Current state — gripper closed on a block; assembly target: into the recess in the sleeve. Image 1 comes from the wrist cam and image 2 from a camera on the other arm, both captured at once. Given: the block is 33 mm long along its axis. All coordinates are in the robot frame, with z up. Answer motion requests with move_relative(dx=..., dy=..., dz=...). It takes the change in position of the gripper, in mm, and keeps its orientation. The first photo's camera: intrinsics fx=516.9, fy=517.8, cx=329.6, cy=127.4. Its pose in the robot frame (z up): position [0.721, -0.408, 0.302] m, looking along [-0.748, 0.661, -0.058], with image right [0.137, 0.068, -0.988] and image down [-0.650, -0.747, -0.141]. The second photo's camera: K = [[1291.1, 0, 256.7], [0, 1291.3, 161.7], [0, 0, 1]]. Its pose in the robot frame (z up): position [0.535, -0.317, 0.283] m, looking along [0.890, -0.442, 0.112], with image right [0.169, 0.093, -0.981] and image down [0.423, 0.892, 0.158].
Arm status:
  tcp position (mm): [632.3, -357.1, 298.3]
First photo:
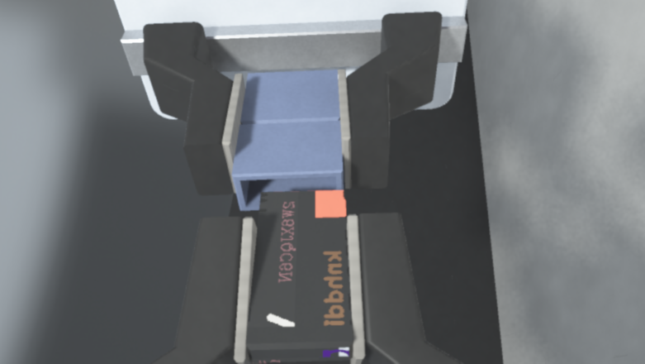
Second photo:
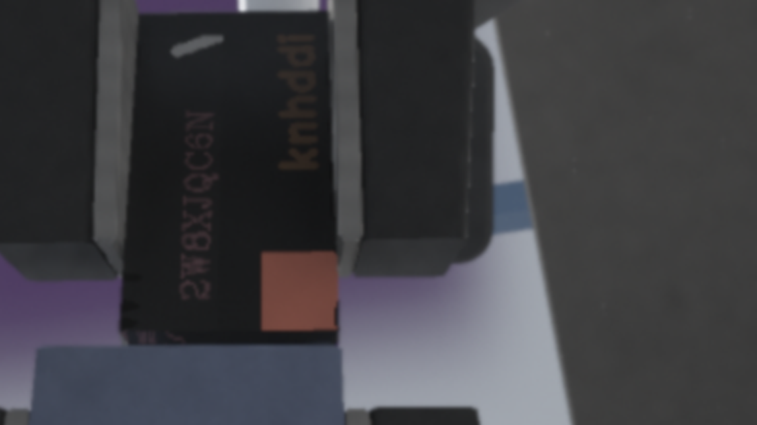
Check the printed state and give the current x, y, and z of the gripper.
[632.3, -357.1, 298.3]

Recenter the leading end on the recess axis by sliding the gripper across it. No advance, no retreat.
move_relative(dx=-0.4, dy=-0.3, dz=2.9)
